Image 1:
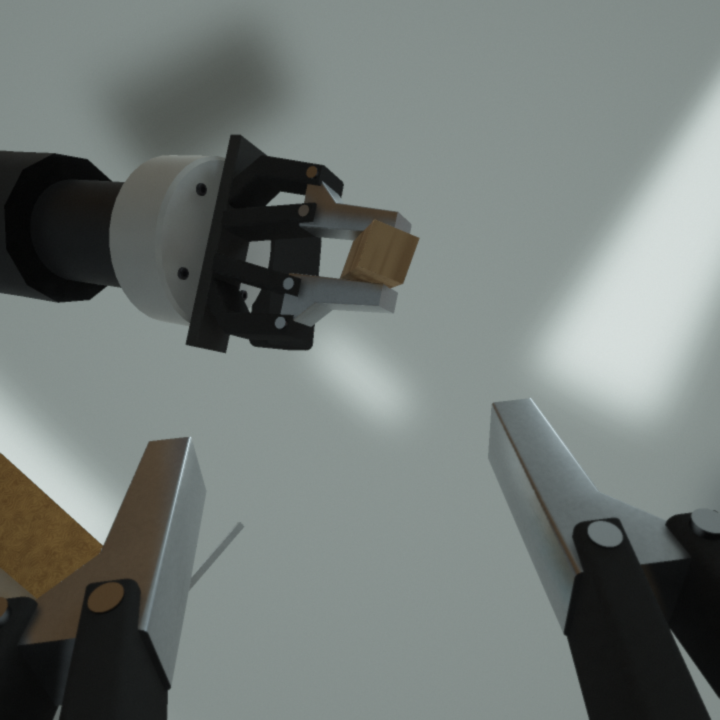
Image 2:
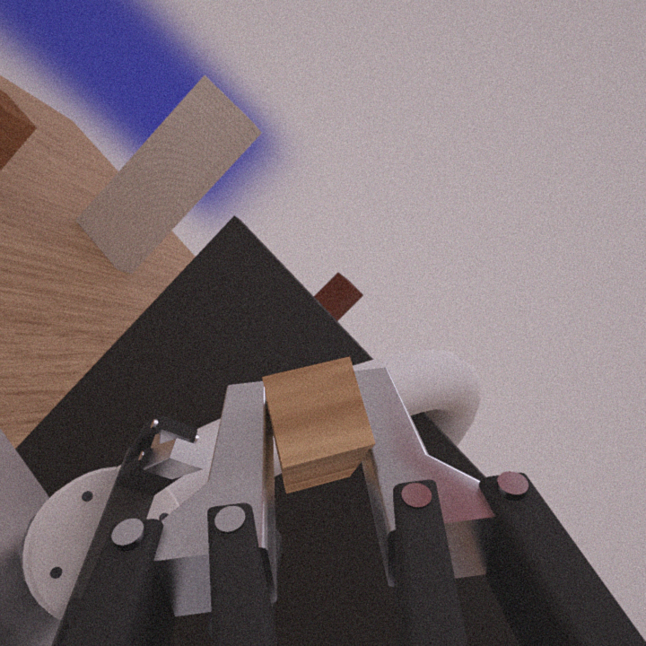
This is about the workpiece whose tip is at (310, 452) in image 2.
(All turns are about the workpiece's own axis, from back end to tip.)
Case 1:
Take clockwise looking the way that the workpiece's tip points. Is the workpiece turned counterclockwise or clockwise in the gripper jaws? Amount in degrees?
counterclockwise, 8.0 degrees
